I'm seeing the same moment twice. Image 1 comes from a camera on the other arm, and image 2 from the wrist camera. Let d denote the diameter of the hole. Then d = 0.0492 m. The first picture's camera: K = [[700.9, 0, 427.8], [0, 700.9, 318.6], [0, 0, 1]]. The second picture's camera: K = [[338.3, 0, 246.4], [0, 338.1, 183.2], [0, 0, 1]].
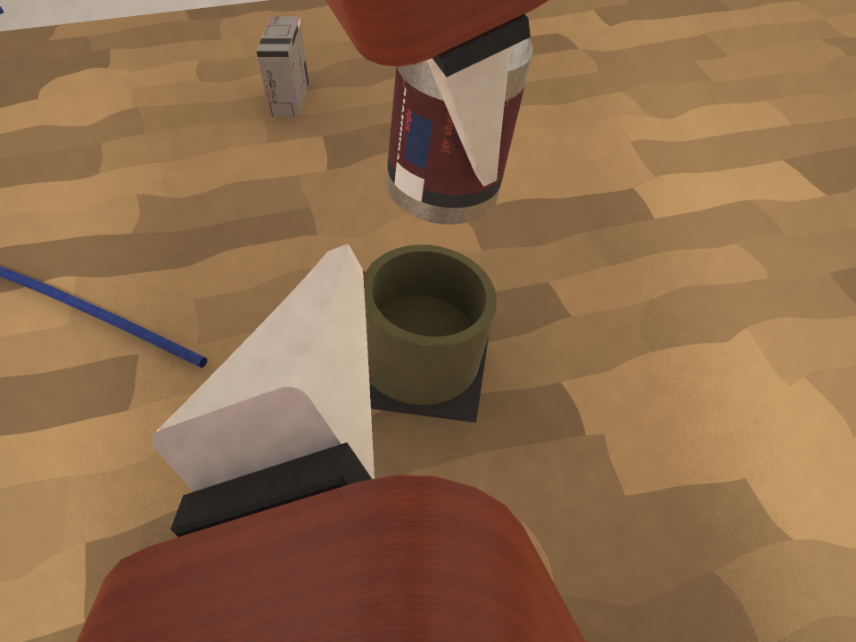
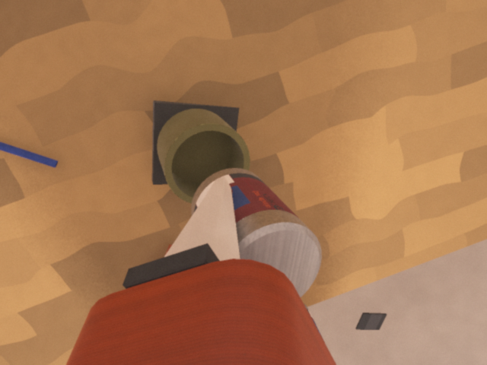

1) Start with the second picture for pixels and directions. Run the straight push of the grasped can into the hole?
Yes. It's lined up and straight, so push it straight in.

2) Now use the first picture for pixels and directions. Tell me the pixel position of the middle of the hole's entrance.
(429, 291)

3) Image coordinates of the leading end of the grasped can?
(441, 191)

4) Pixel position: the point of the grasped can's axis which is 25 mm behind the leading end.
(451, 132)

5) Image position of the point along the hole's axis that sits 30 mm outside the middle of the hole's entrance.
(438, 240)

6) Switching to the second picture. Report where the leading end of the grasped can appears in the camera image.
(229, 203)

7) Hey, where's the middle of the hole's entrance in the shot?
(209, 166)

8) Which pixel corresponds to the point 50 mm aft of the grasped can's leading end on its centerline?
(265, 258)

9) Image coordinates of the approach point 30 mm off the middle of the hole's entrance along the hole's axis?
(221, 185)

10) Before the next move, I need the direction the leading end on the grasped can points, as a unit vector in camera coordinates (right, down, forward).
[-0.33, -0.38, 0.86]

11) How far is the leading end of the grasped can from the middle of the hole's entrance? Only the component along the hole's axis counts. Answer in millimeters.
53.9 mm

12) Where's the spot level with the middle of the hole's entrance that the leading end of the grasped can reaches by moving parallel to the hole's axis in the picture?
(205, 166)

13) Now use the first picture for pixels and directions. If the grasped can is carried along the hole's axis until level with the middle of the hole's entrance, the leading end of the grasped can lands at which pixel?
(424, 290)

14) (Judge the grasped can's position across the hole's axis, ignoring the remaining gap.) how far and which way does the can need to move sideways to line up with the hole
2.2 mm right

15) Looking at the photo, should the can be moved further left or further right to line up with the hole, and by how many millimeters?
Further right, 2.2 mm
